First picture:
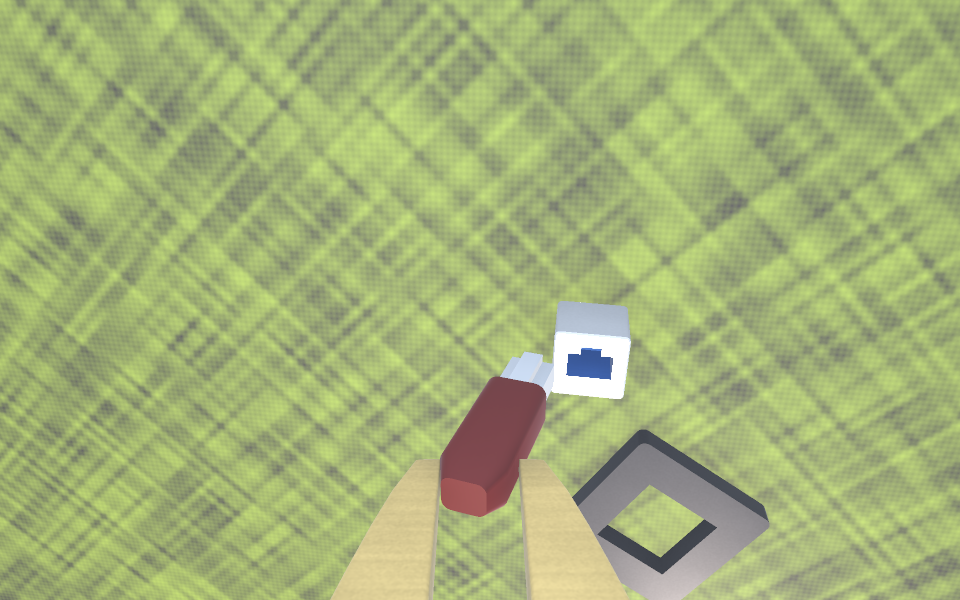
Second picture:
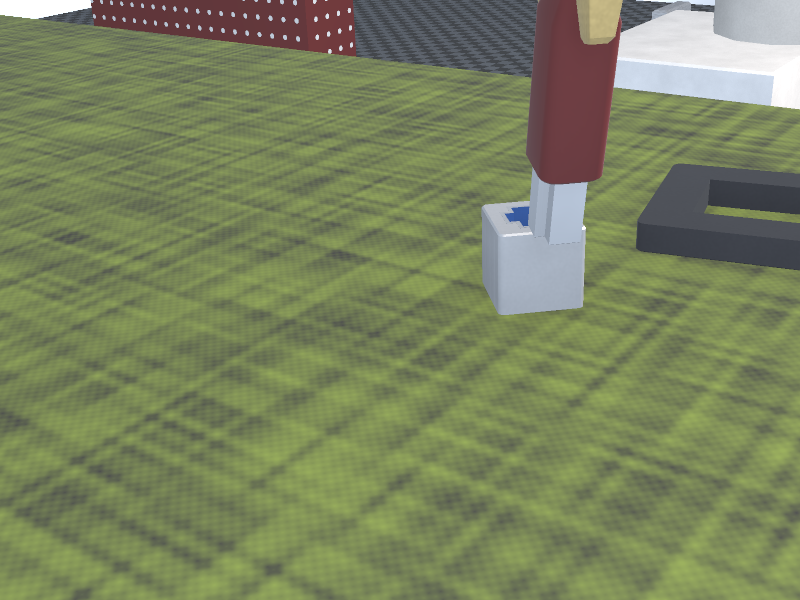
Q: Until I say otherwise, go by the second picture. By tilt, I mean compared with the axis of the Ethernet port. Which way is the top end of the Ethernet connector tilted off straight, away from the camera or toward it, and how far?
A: Toward the camera, 11 degrees
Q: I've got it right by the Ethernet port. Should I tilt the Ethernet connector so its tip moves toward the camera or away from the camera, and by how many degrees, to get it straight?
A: Tip toward the camera, 11°
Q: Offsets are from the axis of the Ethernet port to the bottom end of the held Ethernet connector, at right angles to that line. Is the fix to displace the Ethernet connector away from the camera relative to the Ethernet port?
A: Yes
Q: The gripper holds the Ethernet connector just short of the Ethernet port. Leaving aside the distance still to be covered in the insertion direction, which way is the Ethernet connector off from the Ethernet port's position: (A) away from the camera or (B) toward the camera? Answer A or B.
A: B
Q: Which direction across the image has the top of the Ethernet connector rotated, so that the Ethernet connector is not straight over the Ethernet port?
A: Right
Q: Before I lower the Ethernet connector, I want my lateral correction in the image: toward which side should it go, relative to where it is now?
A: The left.
